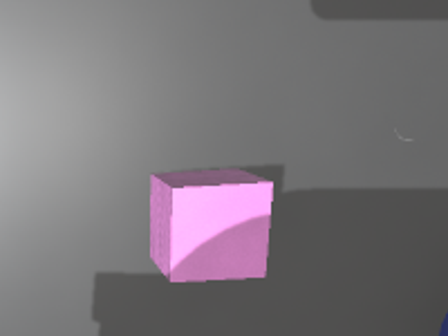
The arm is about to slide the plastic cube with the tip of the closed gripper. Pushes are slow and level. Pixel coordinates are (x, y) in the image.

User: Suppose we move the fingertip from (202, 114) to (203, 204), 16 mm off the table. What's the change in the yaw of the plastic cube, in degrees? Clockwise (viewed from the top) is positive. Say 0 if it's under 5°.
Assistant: 0

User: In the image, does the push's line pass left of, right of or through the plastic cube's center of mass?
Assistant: Through it

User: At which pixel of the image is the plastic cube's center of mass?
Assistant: (205, 222)
